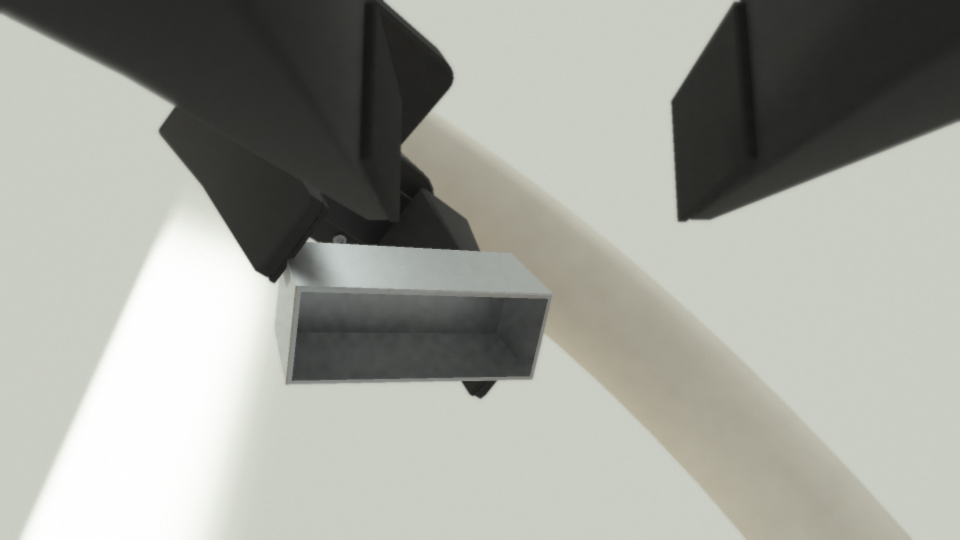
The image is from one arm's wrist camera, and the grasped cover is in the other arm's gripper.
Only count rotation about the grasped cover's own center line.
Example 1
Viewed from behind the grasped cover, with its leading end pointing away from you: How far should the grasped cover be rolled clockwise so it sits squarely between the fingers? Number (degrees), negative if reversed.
-29.9
